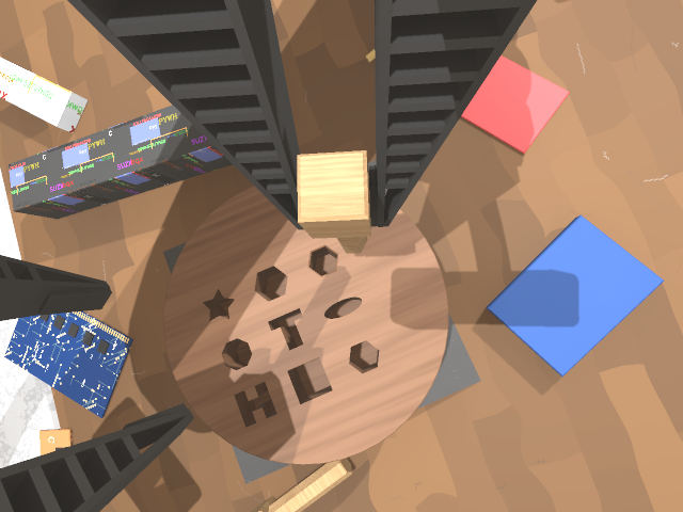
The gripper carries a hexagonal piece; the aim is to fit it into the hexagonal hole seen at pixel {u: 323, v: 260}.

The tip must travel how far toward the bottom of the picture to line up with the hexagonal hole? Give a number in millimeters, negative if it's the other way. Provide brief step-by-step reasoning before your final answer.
Tip at (353, 241), hexagonal hole at (323, 260)
Gap along the axis ≈ 16.0 mm
Pushed straight in, it lands at (354, 247)
Its miss has a component of 13.1 px toward the top of the picture
Scale that way ≈ 2.1 px/mm
Offset = 13.1 / 2.1 = 6.2 mm
So: 6.2
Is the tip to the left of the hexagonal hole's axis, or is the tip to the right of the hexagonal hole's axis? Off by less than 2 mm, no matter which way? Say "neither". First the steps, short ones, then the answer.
Tip at (353, 241), hexagonal hole at (323, 260)
Gap along the axis ≈ 16.0 mm
Pushed straight in, it lands at (354, 247)
Its miss has a component of 31.2 px to the right
Scale that way ≈ 2.12 px/mm
Offset = 31.2 / 2.12 = 14.7 mm
So: Right
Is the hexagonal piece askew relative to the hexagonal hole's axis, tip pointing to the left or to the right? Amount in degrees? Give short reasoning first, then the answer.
Tip at (353, 241)
50 mm back along its center line: (342, 212)
If it were straight, that would be at (348, 210)
The difference has a component of 5.9 px to the left
At about 3.2 px/mm, that's 5.9 / 3.2 = 1.8 mm
Its back end leans asin(1.8 / 50) = 2° that way, so its tip points to the right
So: 2° right
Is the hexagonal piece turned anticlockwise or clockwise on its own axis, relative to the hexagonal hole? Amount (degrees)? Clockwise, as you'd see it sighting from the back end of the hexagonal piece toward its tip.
22° clockwise
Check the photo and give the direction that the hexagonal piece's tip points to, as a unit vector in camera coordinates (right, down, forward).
[0.10, 0.14, 0.99]
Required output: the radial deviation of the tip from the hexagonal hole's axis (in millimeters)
16.0
